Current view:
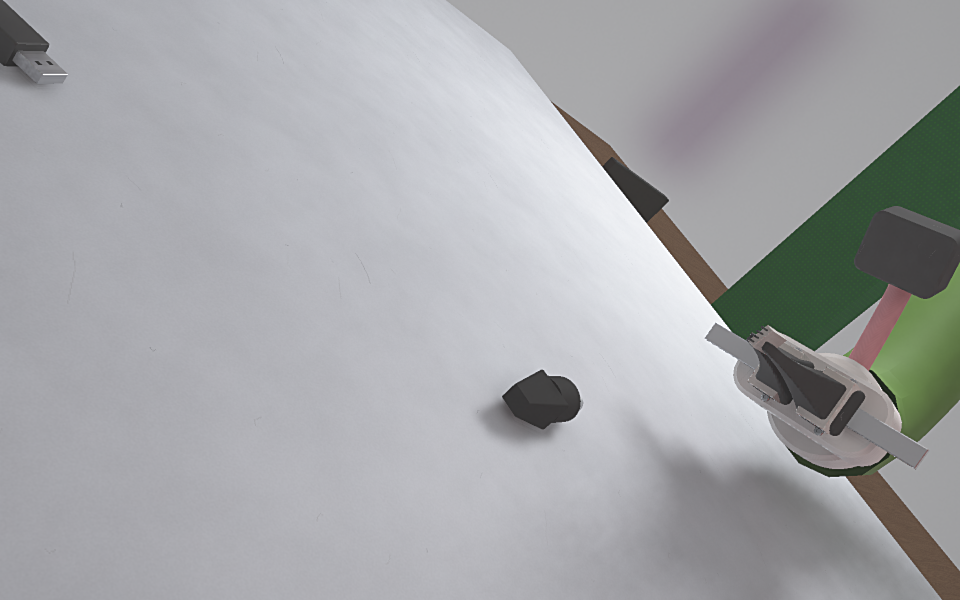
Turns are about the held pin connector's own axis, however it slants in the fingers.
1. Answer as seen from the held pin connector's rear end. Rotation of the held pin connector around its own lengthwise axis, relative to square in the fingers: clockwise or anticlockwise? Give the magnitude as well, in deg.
19 degrees anticlockwise

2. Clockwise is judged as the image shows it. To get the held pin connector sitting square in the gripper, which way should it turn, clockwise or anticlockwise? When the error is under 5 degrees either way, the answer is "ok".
anticlockwise

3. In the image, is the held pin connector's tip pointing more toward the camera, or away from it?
toward

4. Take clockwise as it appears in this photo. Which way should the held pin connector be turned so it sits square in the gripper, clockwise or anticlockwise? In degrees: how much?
19 degrees anticlockwise
